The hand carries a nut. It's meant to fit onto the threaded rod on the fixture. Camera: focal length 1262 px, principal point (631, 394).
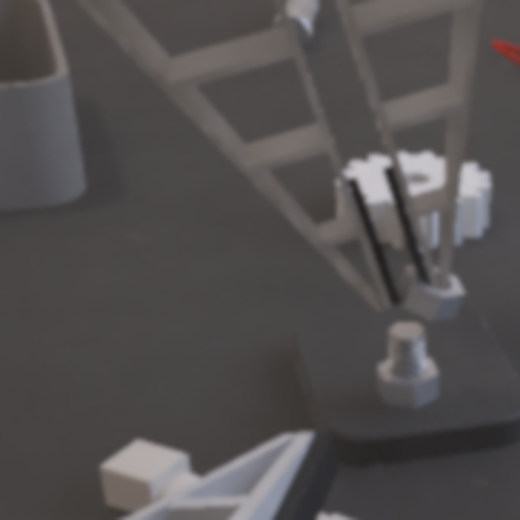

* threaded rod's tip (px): (407, 329)
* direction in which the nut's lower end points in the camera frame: [-0.40, 0.80, 0.44]
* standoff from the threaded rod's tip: 5 mm
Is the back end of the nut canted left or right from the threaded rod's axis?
right
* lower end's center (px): (425, 304)
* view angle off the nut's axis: 64°
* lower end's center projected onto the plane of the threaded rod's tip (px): (425, 325)
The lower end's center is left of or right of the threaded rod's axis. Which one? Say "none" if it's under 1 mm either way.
right
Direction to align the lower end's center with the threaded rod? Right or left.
left
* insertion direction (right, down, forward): [-0.07, 0.86, 0.50]
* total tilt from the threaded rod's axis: 19°
